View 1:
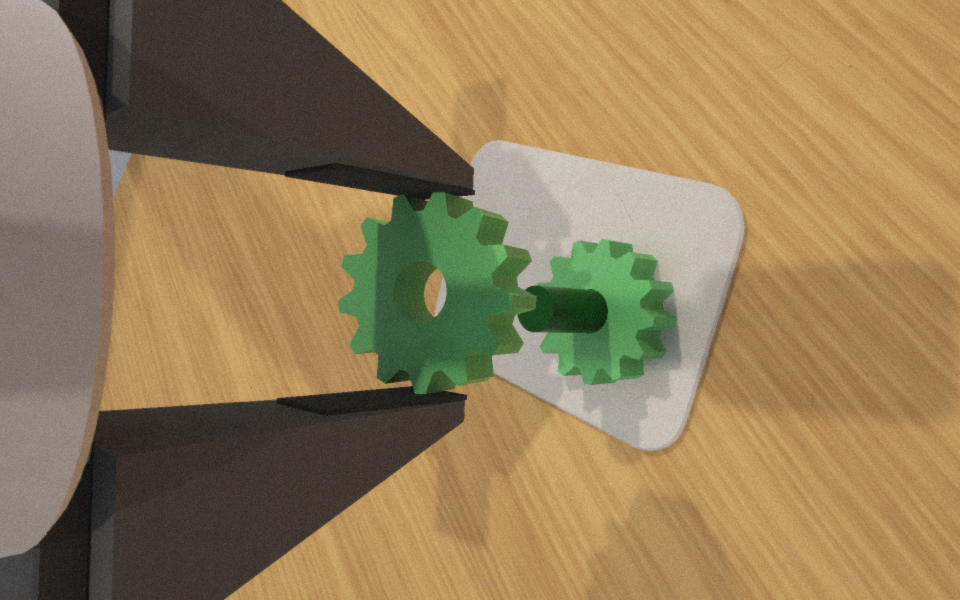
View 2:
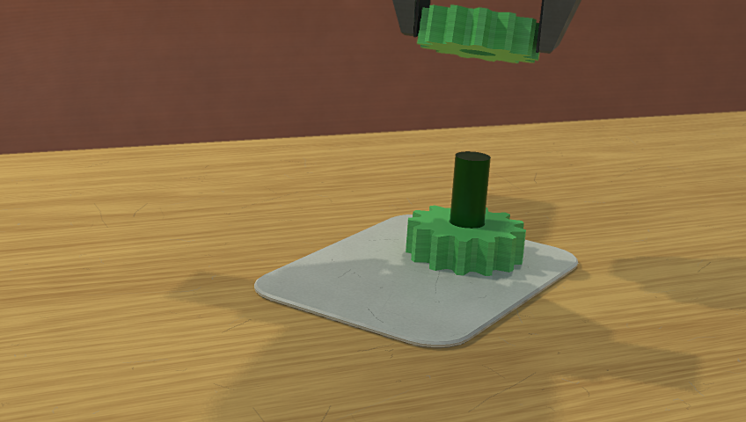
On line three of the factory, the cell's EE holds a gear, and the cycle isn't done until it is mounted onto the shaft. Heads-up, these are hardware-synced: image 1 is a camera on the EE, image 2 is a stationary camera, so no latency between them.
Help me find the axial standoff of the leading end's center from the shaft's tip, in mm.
32.2 mm
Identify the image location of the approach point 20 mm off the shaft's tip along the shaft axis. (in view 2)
[478, 94]
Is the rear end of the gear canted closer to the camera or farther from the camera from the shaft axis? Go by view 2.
farther
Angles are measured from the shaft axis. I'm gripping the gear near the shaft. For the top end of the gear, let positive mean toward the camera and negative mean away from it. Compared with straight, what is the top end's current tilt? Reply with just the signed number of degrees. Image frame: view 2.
-17
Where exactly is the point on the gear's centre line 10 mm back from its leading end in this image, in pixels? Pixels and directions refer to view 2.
[482, 20]
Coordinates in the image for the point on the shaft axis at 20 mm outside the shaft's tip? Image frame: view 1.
[475, 306]
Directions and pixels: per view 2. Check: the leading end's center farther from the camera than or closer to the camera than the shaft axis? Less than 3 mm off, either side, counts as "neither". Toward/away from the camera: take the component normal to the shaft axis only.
farther
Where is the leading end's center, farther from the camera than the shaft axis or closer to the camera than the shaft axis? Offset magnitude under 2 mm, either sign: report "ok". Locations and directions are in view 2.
farther
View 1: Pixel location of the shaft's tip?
[534, 308]
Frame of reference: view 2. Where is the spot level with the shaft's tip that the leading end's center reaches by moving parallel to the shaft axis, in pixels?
[468, 152]
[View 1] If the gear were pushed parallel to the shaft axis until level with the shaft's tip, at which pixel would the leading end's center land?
[548, 299]
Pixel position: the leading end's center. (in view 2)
[477, 52]
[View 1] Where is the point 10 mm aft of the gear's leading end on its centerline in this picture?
[422, 292]
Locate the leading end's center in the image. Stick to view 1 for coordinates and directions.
[448, 293]
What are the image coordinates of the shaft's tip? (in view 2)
[472, 156]
